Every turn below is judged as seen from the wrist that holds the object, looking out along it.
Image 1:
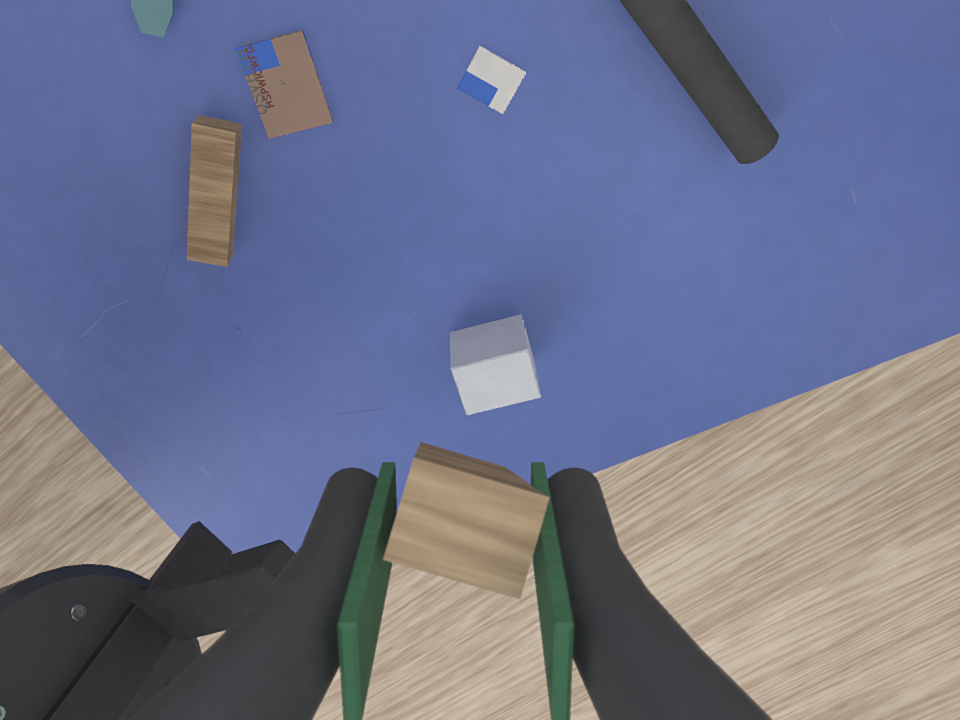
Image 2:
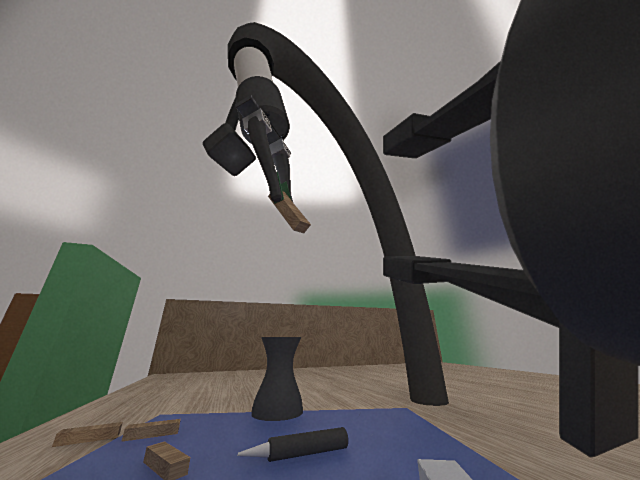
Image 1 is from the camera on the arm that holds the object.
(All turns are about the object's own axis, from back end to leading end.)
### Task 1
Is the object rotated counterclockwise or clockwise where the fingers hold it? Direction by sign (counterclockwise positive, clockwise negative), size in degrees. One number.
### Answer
-17
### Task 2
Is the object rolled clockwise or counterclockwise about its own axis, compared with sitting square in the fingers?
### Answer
clockwise
